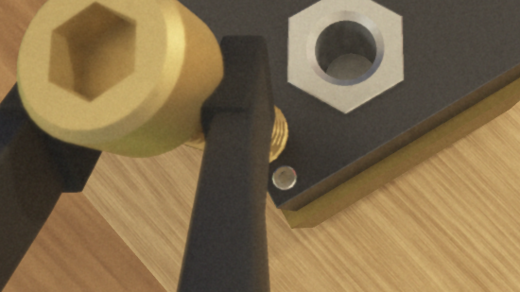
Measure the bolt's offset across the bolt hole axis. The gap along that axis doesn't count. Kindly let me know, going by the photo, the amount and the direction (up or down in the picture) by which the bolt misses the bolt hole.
Down, 24.0 mm

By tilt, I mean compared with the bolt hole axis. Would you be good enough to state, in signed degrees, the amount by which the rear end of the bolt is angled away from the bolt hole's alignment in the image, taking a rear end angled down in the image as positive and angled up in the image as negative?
-1.9°

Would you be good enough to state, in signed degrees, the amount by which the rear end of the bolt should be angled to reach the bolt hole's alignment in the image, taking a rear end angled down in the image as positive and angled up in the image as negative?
+1.9°

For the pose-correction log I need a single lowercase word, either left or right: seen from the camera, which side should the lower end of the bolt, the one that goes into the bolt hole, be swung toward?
left

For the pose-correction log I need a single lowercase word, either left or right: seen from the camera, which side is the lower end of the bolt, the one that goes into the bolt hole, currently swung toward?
right

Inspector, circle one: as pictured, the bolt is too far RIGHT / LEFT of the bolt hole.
Left

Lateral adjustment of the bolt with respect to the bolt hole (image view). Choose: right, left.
Right

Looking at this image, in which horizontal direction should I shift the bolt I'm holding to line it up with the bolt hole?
To the right.
